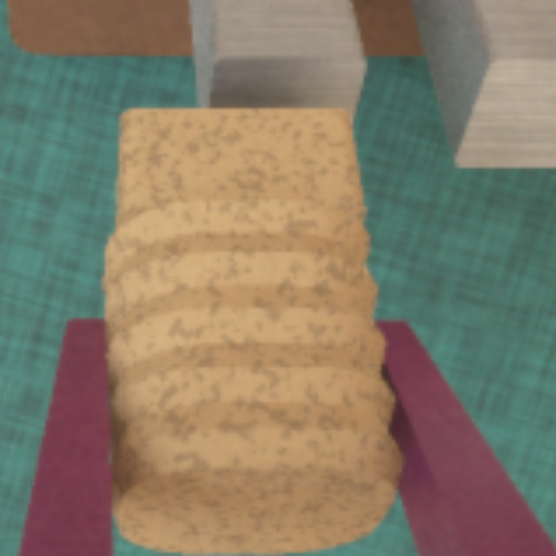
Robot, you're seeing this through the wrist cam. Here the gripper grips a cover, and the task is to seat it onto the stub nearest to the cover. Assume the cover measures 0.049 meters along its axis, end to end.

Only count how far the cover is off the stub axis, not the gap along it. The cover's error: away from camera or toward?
Away from the camera.
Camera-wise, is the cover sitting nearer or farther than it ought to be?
farther
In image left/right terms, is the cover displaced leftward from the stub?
Yes
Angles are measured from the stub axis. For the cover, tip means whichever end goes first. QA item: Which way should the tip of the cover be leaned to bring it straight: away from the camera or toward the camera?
The tip should be leaned 8° away from the camera.
